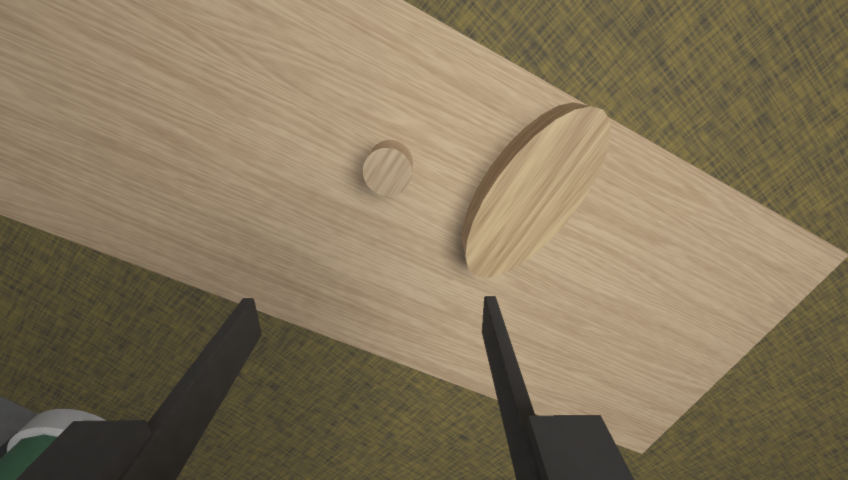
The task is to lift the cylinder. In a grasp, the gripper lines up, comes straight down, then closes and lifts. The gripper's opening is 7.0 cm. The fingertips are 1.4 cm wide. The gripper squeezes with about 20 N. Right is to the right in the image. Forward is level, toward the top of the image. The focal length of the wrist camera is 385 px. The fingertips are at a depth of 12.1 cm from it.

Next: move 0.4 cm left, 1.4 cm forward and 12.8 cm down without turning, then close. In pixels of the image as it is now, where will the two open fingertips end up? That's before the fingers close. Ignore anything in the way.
[329, 171] and [445, 170]

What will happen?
It's held firmly, and lifts cleanly.
